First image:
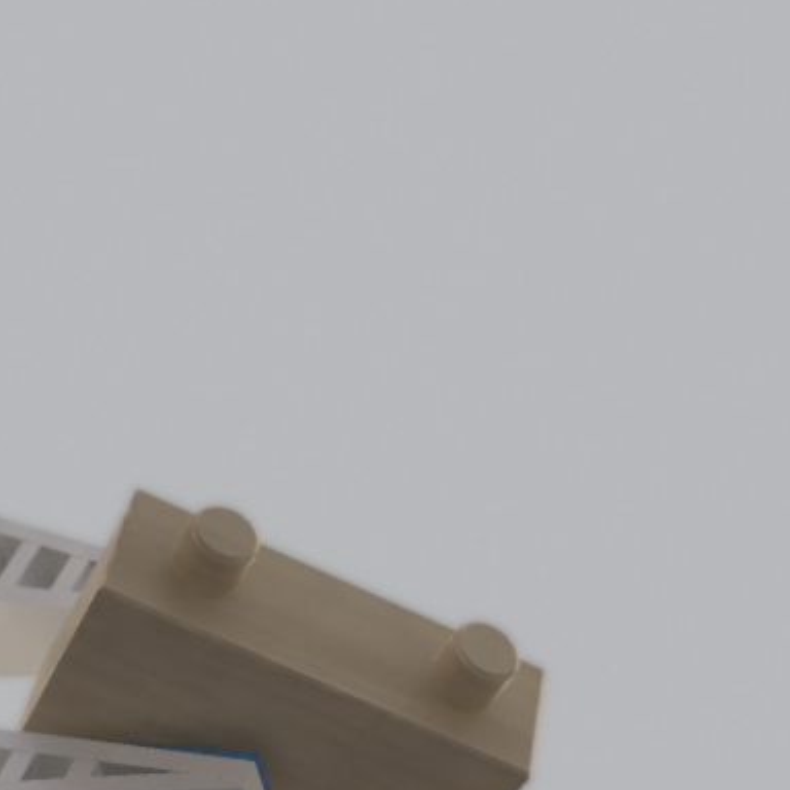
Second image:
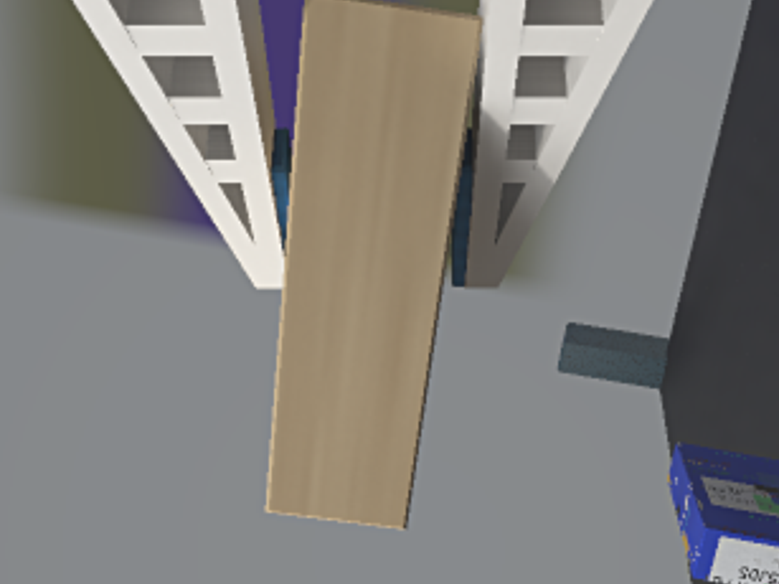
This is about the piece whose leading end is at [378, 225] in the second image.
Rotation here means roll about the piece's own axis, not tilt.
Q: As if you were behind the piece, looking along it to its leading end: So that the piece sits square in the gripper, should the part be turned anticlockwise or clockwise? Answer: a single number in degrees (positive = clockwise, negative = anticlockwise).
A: -8

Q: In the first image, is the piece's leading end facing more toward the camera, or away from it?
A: Toward
